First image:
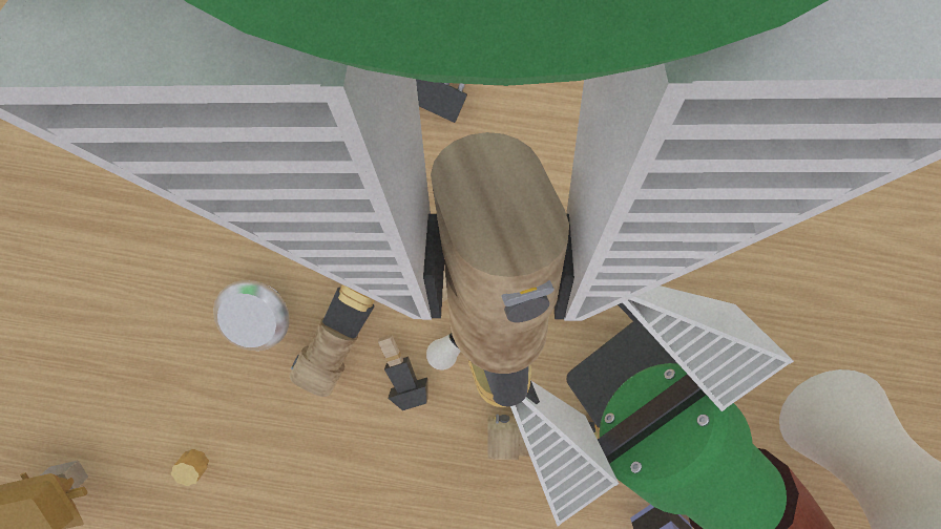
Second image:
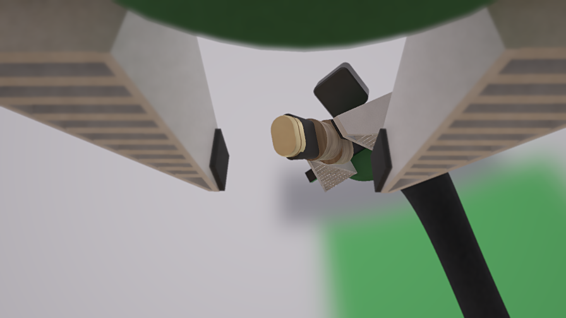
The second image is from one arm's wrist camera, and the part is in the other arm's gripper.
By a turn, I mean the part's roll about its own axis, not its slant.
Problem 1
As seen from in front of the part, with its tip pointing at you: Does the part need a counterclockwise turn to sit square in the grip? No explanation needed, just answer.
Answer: Yes
